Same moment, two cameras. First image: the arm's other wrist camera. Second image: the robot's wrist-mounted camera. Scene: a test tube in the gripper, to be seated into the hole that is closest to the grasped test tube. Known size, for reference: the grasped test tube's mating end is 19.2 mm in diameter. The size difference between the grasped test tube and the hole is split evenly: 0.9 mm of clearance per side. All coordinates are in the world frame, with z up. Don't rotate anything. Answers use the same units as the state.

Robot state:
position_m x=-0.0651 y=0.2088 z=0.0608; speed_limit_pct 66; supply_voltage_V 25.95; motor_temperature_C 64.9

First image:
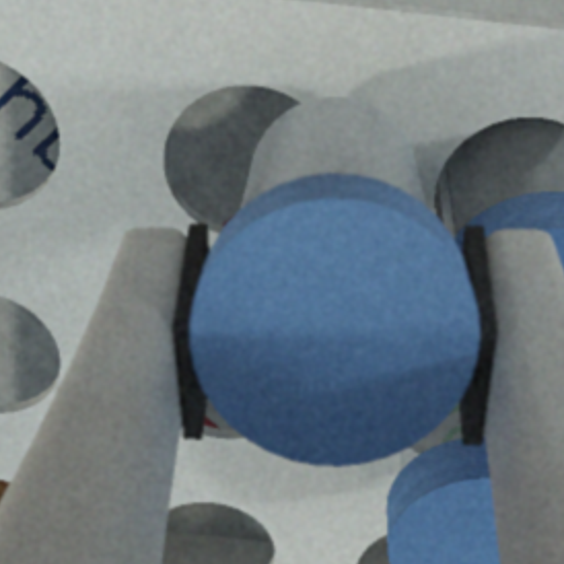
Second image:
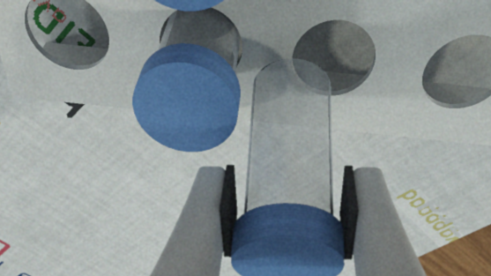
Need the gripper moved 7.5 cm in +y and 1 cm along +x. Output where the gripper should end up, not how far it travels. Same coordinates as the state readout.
x=-0.0551 y=0.2838 z=0.0608
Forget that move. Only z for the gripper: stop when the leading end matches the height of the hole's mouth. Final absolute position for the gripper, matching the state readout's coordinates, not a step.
x=-0.0651 y=0.2088 z=0.0530
